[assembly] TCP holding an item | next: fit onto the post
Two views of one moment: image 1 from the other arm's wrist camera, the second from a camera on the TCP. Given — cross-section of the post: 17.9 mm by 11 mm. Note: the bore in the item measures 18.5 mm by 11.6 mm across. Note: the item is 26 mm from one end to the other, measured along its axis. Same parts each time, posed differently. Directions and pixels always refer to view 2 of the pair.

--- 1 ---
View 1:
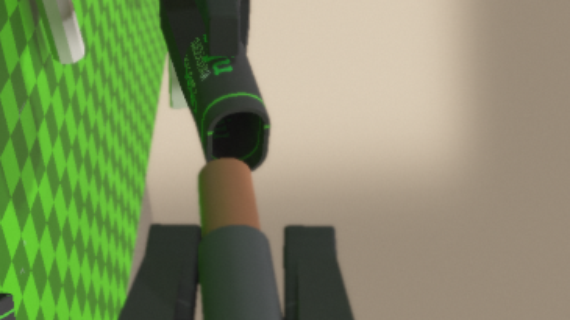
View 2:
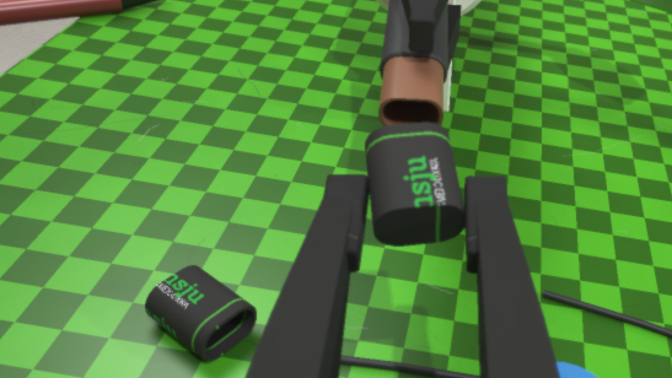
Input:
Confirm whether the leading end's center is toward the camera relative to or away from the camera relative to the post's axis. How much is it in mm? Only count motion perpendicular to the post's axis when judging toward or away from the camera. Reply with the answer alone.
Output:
Toward, 4 mm
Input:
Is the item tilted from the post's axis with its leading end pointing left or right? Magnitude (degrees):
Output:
Left, 9°
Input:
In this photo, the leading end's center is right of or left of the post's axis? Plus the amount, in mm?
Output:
0 mm
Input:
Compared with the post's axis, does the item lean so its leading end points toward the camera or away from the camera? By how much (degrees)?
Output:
Toward, 7°
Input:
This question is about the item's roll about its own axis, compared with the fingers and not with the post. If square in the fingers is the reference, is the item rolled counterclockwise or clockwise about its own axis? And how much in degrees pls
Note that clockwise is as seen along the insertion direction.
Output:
Clockwise, 1°
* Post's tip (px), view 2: (410, 115)
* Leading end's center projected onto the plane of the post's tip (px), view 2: (410, 102)
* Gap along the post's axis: 18 mm

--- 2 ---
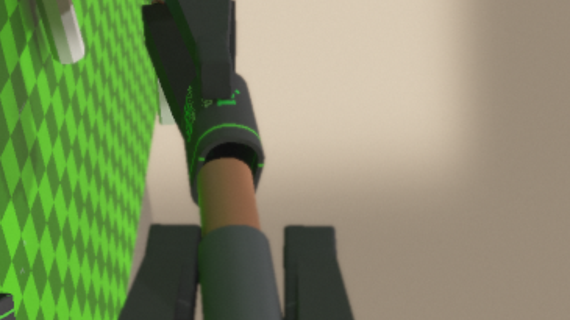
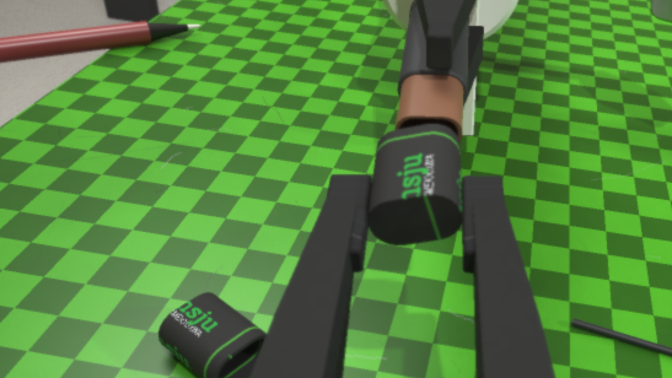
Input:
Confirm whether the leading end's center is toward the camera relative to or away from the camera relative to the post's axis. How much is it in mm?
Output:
Toward, 1 mm
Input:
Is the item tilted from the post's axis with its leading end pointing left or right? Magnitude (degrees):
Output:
Left, 2°
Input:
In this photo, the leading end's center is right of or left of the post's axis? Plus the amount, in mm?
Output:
Left, 2 mm
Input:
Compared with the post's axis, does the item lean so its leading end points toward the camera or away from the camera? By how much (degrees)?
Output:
Toward, 2°
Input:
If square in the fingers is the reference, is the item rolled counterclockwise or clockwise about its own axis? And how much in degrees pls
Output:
Counterclockwise, 13°
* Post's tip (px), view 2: (428, 133)
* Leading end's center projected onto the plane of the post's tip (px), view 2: (420, 130)
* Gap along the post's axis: 8 mm
